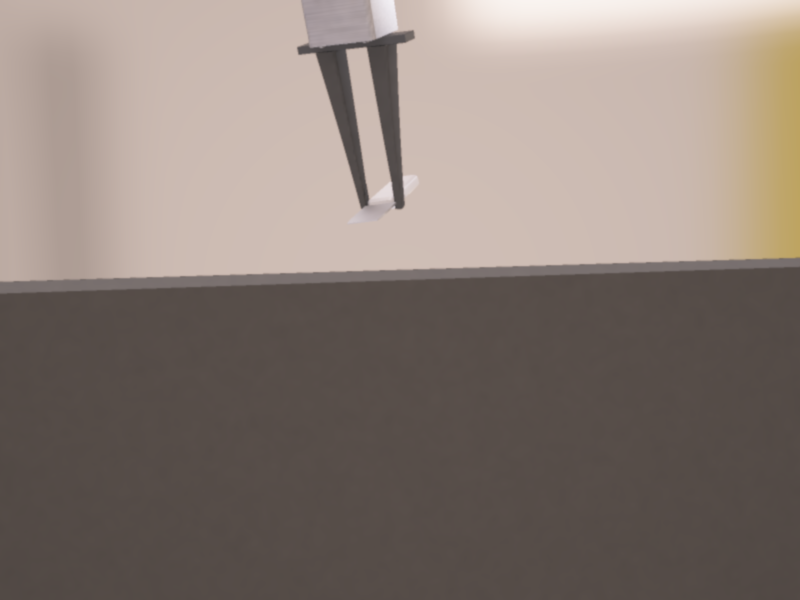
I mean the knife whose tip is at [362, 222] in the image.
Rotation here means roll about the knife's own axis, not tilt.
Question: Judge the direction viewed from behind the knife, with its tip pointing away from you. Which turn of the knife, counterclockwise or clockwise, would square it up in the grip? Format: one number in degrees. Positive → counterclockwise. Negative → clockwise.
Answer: 5.6
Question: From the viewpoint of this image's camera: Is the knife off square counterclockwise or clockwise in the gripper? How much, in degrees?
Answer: 5.6 degrees counterclockwise
